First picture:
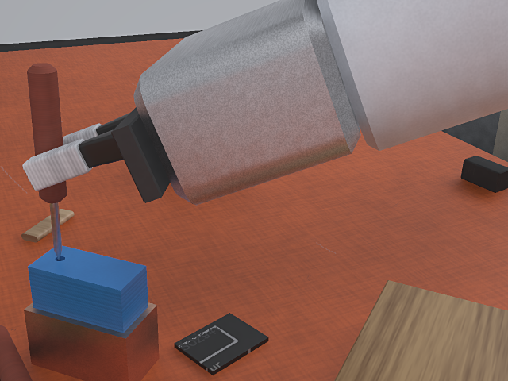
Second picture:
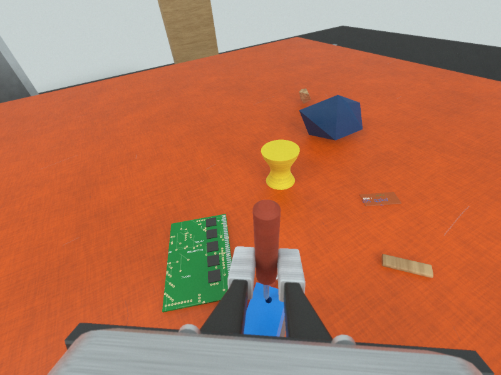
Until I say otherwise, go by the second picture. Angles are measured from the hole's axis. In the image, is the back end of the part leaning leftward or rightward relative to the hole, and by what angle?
Rightward, 2.4°

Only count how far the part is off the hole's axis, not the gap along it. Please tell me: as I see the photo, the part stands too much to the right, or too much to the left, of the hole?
Too much to the left
